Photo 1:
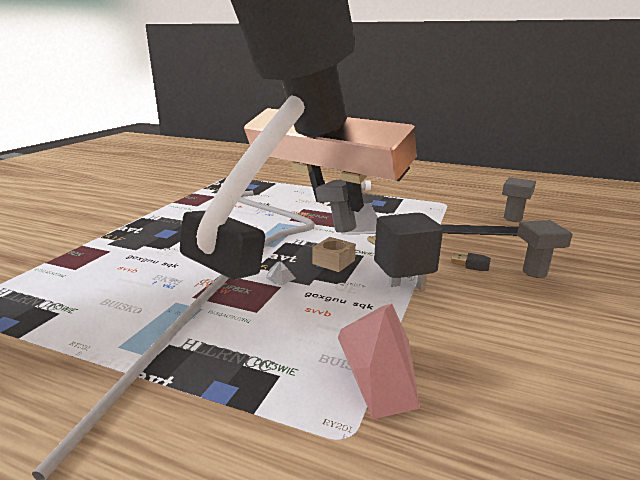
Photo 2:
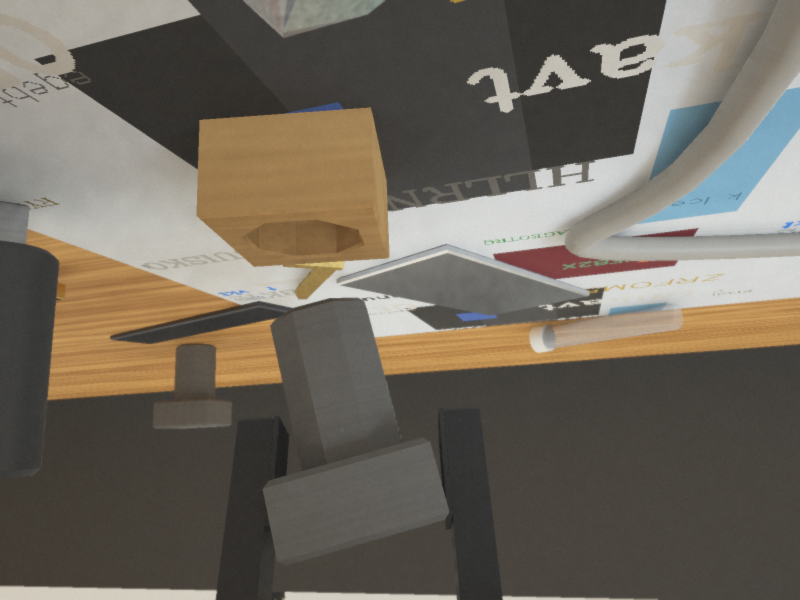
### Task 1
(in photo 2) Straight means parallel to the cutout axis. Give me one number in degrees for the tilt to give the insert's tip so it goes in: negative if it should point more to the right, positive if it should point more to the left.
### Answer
-12.2°

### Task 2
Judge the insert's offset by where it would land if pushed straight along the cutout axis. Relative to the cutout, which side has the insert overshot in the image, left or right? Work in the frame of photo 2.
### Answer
Right

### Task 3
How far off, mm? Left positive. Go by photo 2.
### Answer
-2.4 mm

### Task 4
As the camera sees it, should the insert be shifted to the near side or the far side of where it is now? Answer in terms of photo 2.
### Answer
the near side

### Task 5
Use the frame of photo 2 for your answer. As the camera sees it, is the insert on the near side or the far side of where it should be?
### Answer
the far side

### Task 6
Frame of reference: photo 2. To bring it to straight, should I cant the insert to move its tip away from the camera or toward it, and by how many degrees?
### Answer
Tip toward the camera, 3.3°

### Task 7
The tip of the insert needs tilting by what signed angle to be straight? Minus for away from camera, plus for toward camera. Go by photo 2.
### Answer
+3.3°
